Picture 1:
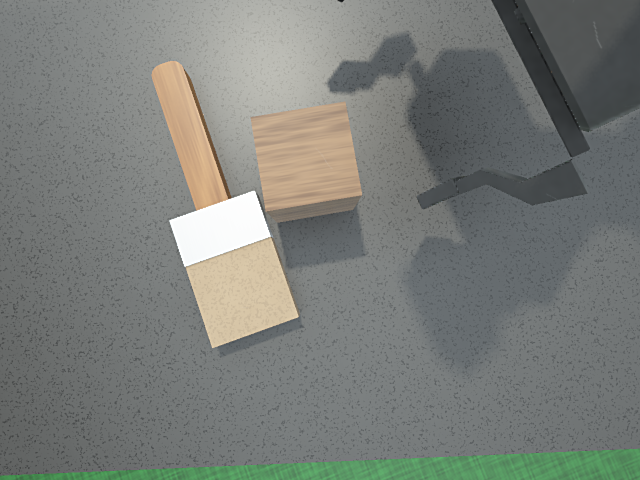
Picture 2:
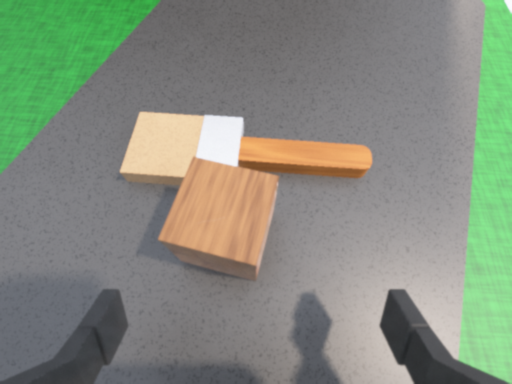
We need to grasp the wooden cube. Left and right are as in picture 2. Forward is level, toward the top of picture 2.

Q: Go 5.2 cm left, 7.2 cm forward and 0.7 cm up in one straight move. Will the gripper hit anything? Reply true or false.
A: true
